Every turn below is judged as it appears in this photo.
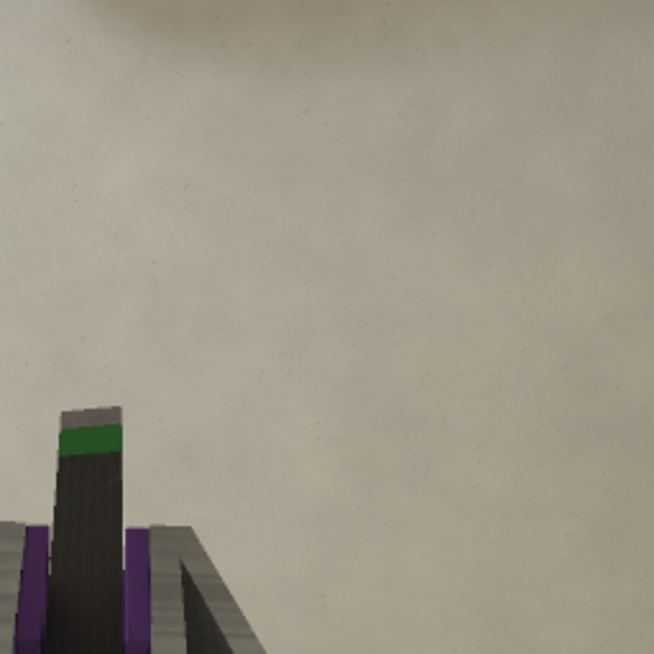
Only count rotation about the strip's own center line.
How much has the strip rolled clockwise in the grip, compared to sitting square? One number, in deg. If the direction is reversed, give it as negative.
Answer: -9
